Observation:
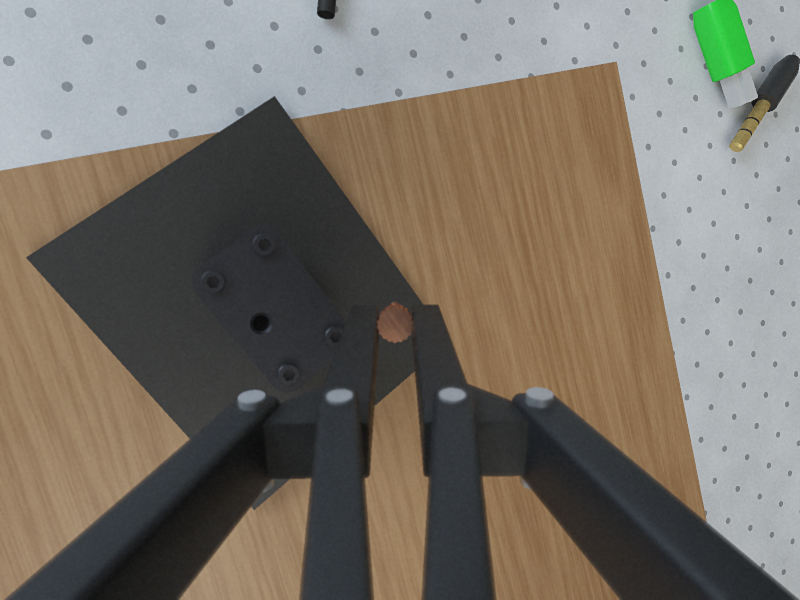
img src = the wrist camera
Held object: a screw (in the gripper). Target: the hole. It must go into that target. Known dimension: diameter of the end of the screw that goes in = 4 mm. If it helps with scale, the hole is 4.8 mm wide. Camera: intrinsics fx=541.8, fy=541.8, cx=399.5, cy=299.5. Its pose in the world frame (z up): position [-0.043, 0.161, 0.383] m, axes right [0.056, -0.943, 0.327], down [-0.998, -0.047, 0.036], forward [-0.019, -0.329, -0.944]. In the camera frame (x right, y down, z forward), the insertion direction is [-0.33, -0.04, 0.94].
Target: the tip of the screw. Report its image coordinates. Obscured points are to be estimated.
(395, 308)

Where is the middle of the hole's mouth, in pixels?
(261, 323)

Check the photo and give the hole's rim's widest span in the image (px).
17

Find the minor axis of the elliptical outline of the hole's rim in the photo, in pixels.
16

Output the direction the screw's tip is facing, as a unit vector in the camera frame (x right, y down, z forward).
[-0.01, -0.19, 0.98]

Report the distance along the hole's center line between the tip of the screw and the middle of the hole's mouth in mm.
Unclear when looking along the axis: probably 0 to 11 mm. A look from the side would help.

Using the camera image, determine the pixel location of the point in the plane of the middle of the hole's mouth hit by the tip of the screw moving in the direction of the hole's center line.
(388, 307)

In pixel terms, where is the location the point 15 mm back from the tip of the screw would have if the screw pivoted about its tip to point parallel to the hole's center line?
(412, 311)

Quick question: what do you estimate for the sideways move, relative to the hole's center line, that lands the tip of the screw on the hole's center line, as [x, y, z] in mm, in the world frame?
[-6.4, 38.1, 0.0]

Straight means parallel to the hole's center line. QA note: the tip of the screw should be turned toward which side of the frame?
Left

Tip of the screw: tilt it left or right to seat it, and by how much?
Left by 18°

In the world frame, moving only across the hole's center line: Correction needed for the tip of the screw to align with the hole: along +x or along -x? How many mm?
6.4 mm -x

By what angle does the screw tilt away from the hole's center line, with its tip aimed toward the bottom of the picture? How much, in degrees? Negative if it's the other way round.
-9

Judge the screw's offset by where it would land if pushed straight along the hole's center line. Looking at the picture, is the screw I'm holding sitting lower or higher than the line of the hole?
higher

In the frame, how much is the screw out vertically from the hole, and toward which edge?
4.1 mm, toward the top edge

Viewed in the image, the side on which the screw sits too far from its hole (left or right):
Right

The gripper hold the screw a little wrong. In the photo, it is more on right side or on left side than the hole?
Right side

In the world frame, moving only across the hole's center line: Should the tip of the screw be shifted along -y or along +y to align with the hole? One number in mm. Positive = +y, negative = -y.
+38.1

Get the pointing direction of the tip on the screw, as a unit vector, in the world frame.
[0.17, -0.30, -0.94]

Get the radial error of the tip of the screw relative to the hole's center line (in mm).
38.6
